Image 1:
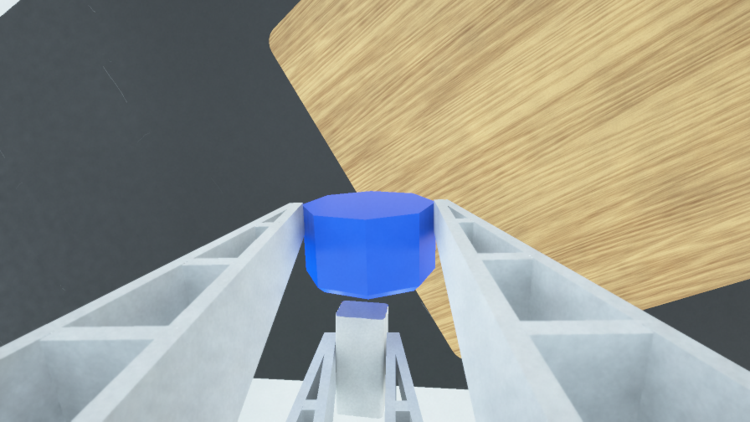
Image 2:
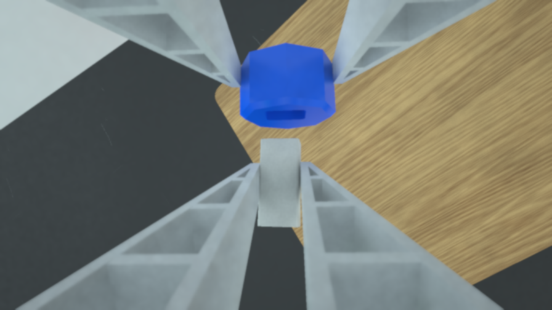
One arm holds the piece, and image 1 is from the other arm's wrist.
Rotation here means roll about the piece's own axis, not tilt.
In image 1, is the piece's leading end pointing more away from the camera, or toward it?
toward
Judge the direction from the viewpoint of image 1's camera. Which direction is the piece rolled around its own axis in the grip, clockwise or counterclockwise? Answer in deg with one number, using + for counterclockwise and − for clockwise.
-5
